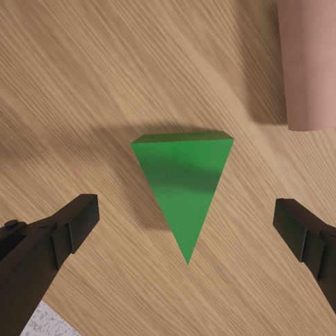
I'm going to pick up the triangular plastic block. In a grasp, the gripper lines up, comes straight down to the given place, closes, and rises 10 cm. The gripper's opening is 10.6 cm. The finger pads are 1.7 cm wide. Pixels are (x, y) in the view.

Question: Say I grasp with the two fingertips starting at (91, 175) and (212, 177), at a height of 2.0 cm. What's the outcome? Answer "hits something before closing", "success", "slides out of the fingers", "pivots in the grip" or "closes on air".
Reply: hits something before closing
